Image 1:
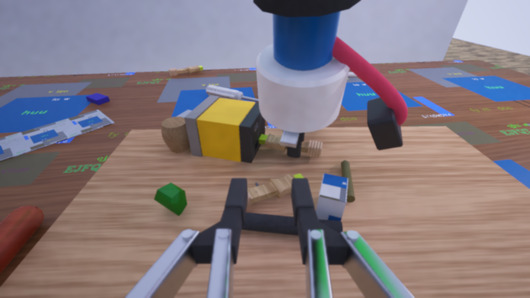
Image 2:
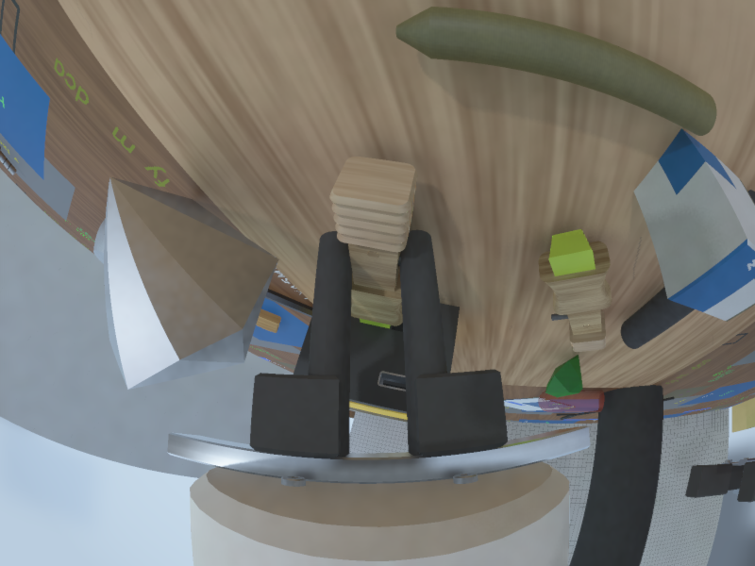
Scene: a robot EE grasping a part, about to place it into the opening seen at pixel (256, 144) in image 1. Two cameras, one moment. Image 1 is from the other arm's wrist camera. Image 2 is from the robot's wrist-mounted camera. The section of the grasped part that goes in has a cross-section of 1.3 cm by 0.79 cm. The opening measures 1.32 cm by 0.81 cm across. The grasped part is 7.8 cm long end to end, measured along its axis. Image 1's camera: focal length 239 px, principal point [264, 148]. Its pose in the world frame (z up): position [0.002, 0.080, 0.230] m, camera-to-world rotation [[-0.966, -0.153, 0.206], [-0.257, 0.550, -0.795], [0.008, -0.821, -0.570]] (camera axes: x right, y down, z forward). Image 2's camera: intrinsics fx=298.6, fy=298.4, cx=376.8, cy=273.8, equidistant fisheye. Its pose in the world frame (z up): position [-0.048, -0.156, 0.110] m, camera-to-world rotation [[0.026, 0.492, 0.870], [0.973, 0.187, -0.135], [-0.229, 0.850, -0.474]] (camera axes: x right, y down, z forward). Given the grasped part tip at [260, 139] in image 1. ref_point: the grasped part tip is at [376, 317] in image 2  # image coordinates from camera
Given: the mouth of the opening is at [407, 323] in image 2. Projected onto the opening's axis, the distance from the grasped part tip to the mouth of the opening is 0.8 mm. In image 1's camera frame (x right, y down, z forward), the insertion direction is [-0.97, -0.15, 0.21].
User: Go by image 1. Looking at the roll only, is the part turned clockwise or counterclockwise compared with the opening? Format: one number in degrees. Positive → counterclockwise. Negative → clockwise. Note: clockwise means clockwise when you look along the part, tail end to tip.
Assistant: 0

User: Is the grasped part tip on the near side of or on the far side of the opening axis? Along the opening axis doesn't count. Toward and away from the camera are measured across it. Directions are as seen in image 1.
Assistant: far side

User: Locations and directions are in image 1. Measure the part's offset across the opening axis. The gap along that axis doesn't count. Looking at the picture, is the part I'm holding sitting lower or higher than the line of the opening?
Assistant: higher

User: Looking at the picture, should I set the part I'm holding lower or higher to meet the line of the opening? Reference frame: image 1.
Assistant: lower
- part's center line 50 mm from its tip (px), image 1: [298, 145]
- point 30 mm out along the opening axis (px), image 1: [280, 148]
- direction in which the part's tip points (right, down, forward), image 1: [-0.96, -0.18, 0.21]
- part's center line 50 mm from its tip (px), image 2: [376, 252]
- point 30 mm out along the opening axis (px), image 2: [413, 293]
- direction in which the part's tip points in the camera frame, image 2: [0.00, 0.50, 0.86]
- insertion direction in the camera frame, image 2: [0.03, 0.49, 0.87]
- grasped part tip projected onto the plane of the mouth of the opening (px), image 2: [377, 318]
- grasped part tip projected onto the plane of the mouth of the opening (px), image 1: [259, 139]
